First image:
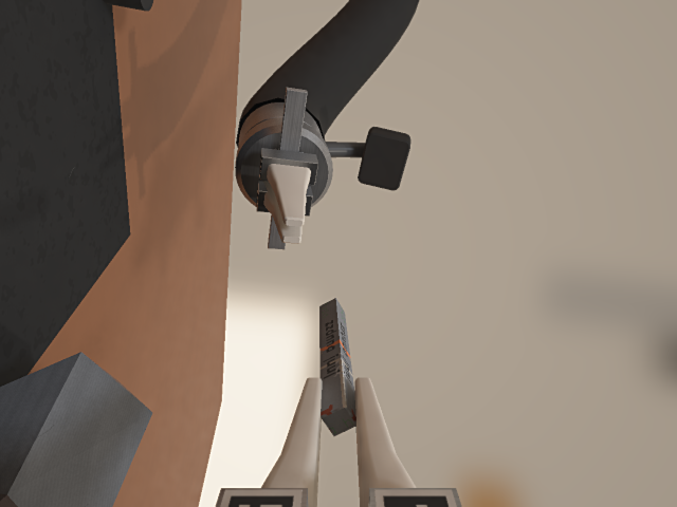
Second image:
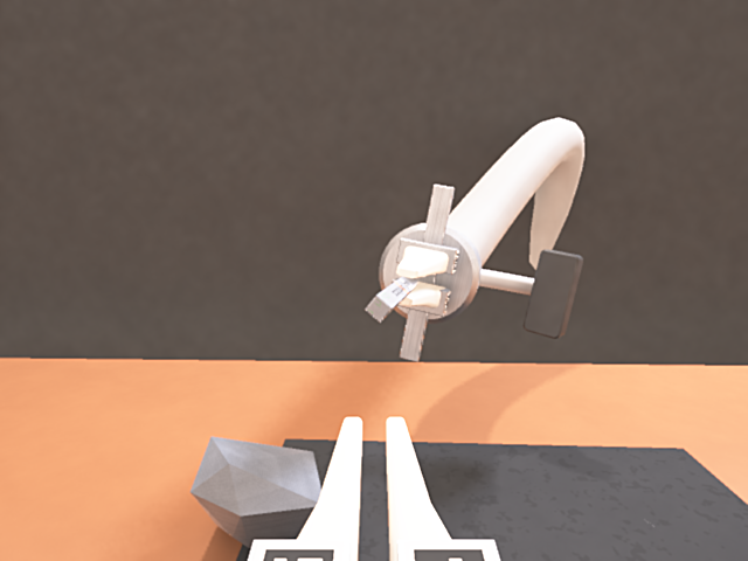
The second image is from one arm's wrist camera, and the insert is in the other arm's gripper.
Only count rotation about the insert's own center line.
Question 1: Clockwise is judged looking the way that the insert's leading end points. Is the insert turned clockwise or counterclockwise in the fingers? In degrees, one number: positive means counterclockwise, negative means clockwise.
29

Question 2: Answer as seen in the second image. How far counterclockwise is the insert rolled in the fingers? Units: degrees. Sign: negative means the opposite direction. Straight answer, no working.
-29

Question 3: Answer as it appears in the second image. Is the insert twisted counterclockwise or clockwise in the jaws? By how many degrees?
29° clockwise
